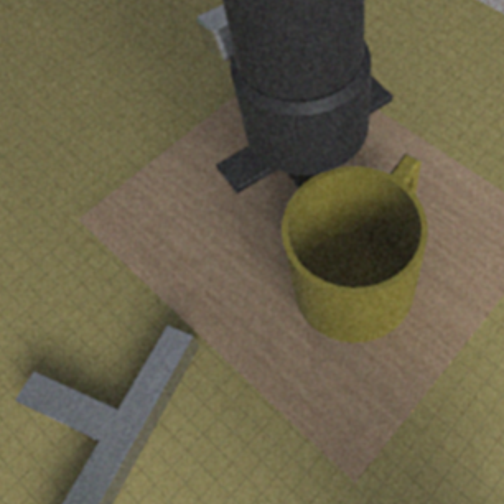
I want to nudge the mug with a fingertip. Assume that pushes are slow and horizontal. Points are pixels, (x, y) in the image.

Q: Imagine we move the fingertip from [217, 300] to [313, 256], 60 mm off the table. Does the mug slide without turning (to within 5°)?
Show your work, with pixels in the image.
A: In the image, it goes mostly right.
The center of mass is at [359, 255]. Projected to the push's height, it's at [360, 234].
The push's line passes through the center of mass.
Pushing right, through the center of mass, slides it with almost no turn.
Answer: Yes.
